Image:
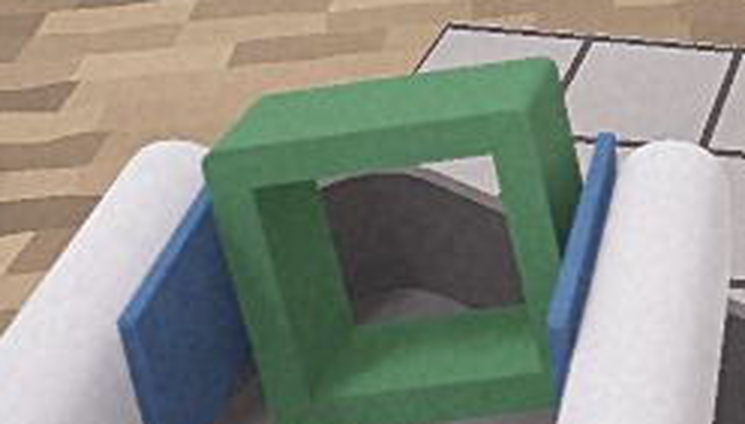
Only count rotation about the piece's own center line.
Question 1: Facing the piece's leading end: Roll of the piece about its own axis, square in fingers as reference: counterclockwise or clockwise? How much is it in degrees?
9° clockwise
